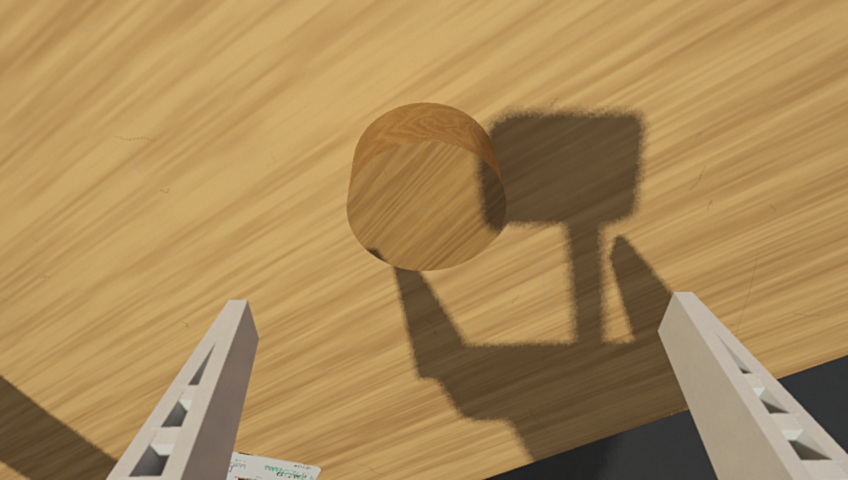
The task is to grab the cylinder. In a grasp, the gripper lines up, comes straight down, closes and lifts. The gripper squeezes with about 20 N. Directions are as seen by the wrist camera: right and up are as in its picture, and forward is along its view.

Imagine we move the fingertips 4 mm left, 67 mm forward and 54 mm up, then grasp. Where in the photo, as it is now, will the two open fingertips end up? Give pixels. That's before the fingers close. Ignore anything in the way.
(303, 128) and (564, 125)

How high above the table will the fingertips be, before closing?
17 mm

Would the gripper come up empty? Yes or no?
Yes
